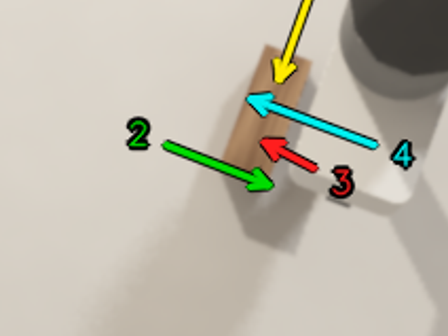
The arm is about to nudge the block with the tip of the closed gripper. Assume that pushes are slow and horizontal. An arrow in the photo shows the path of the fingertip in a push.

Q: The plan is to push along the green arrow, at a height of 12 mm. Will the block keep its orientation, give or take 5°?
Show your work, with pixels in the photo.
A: The push goes from (166, 145) to (268, 185).
In the photo, it goes mostly right.
The center of mass is at (265, 117).
The push's line passes below the center of mass.
Pushing right, below the center of mass, turns it counterclockwise.
Answer: No.
